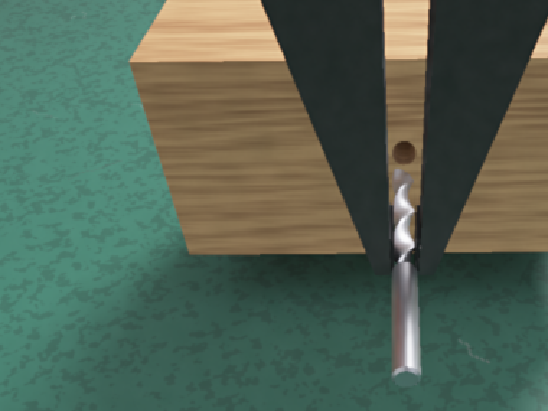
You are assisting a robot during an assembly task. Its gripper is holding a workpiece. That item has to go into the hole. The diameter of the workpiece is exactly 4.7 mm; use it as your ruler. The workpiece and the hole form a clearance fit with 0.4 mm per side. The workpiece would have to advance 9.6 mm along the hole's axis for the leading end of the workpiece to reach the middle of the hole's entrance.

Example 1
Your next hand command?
It's lined up and straight, so push it straight in.
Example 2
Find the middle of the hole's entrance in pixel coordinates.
[404, 153]
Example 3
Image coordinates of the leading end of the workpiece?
[402, 175]
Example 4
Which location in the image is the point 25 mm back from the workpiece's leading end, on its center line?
[404, 243]
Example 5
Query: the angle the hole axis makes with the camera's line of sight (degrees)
27
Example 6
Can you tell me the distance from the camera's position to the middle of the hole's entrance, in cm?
15.8 cm
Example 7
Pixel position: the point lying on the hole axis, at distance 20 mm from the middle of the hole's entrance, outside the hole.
[405, 201]
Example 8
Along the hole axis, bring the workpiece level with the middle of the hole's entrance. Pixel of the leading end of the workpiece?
[402, 153]
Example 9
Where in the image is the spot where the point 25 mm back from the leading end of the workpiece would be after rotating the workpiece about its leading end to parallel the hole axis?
[404, 243]
